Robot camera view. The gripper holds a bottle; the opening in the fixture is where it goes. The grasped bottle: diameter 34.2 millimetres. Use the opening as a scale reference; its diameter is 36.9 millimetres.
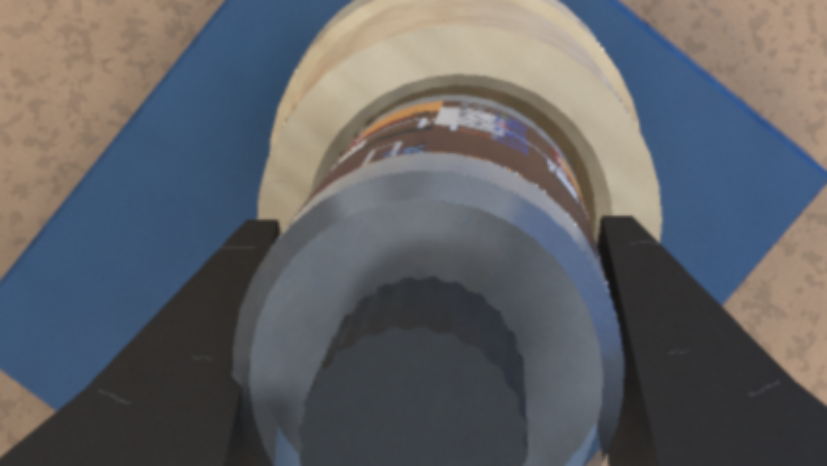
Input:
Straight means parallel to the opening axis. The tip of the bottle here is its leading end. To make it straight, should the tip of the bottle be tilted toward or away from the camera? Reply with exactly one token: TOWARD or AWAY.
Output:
TOWARD

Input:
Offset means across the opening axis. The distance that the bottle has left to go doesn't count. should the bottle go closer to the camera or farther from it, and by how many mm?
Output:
farther from the camera, 1.0 mm

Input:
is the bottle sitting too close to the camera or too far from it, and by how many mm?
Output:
too close to the camera, 1.0 mm

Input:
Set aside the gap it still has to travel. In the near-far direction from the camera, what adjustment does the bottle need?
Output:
Move it farther from the camera.

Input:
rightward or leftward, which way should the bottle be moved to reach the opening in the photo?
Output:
rightward

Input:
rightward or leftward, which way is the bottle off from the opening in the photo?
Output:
leftward

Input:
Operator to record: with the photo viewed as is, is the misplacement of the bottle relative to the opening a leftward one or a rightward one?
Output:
Leftward

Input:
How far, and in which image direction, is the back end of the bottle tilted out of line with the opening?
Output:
3° to the left

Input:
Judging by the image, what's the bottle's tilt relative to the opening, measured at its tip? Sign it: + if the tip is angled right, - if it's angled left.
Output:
3°

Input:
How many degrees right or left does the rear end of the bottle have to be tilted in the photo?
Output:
3° right.
